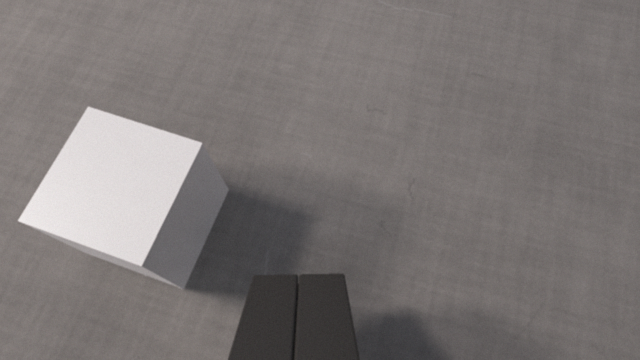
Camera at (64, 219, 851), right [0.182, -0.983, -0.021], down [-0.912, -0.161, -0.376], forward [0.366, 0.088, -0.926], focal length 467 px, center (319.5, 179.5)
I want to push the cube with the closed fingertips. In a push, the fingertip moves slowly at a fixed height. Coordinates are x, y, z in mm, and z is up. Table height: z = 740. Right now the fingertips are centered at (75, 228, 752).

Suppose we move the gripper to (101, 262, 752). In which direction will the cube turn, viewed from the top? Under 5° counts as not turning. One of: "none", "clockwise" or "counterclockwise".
counterclockwise
